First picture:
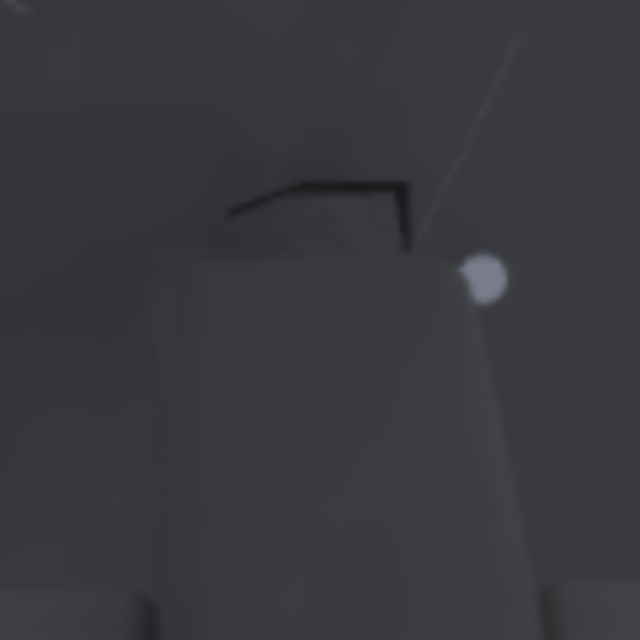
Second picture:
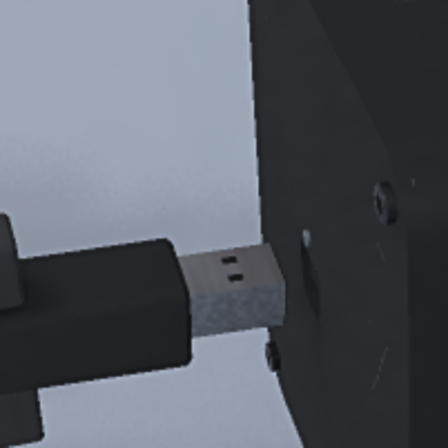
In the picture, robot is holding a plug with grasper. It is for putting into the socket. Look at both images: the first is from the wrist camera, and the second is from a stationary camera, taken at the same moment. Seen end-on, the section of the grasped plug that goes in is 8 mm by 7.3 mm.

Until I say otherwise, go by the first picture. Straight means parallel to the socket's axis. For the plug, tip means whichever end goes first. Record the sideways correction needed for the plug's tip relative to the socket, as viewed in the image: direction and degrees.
Right, 3°
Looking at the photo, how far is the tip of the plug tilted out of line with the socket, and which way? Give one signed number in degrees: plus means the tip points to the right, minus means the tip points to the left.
-3°
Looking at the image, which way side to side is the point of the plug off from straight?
Left
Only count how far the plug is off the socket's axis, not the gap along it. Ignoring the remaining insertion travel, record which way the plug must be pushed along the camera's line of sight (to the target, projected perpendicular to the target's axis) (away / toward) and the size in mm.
Away, 1.2 mm
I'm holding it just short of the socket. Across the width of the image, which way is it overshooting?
To the left.
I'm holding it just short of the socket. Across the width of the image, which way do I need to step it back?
To the right.
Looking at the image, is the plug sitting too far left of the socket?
Yes
